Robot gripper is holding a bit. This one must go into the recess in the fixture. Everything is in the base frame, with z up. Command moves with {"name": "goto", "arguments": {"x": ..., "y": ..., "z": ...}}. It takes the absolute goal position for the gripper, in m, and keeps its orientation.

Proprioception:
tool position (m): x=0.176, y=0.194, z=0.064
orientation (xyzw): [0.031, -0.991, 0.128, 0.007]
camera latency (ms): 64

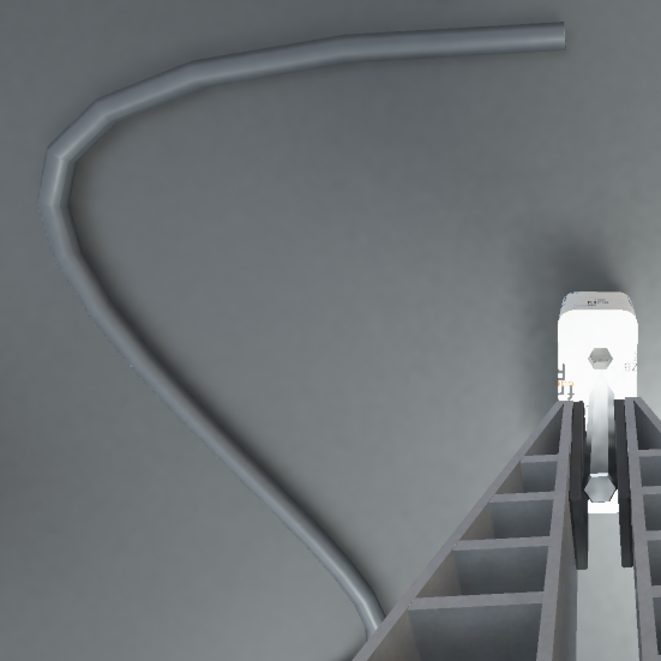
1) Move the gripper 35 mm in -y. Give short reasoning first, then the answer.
Now at x=0.176, y=0.194, z=0.064
Move by x=0.000, y=-0.035, z=0.000
x: 0.176 + 0.000 = 0.176
y: 0.194 - 0.035 = 0.159
z: 0.064 + 0.000 = 0.064
Answer: {"name": "goto", "arguments": {"x": 0.176, "y": 0.159, "z": 0.064}}
